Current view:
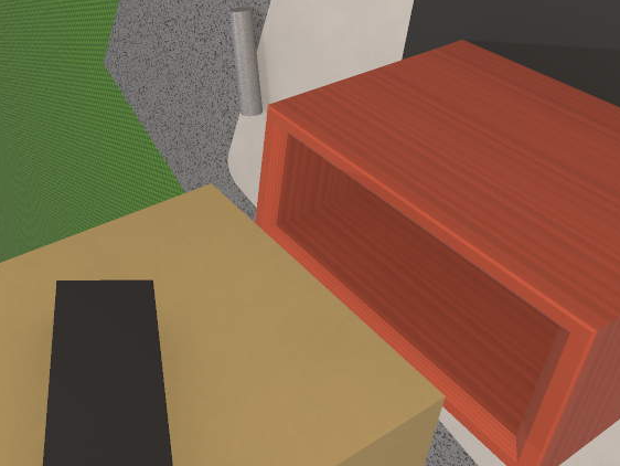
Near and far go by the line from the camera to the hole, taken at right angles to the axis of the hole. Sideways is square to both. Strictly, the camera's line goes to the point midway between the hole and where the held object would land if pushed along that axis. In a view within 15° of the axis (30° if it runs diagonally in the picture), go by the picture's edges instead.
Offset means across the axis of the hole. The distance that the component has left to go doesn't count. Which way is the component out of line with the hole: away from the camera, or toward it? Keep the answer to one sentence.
It is out of line toward the camera.

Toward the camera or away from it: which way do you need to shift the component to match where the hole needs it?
Away

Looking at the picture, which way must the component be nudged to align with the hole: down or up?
Up

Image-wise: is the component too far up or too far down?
Too far down
